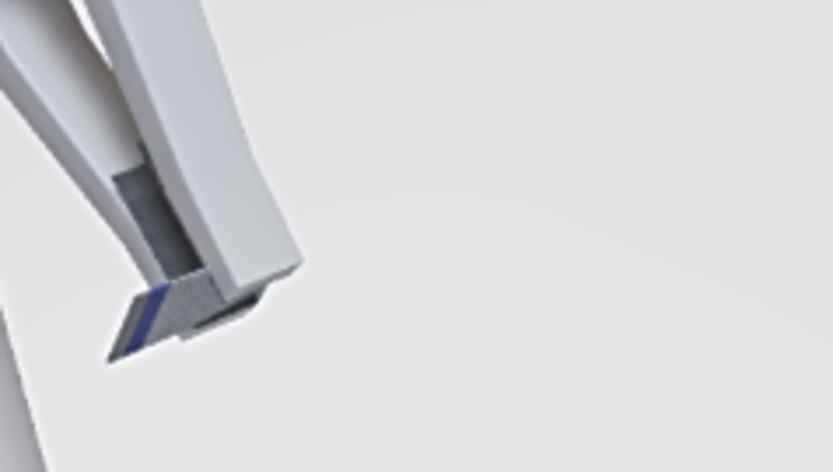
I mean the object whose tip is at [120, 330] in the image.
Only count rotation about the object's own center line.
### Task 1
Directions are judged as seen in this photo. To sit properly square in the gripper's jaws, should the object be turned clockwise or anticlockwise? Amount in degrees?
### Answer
clockwise, 19.0°
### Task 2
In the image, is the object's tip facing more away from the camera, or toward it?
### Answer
toward
